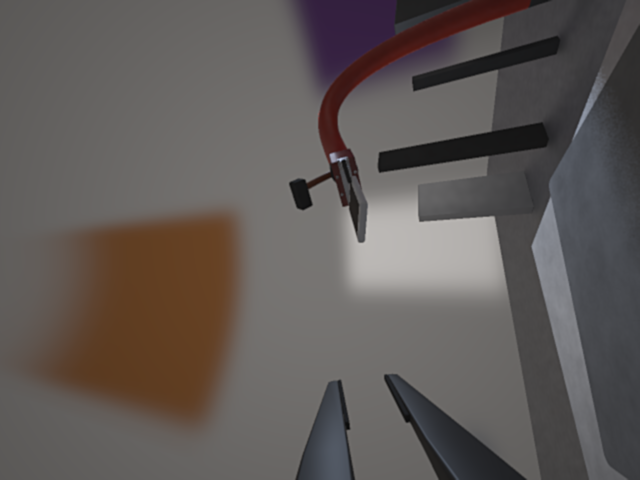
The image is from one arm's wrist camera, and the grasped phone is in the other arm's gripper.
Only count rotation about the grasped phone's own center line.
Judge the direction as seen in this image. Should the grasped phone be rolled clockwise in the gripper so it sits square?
no
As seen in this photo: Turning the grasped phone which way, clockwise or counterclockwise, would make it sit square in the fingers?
counterclockwise
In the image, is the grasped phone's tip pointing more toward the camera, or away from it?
toward
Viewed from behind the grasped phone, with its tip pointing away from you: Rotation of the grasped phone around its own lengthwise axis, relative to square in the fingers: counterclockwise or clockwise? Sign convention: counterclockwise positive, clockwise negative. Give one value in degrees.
+15
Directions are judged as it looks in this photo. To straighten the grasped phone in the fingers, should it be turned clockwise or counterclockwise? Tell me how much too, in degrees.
counterclockwise, 15°
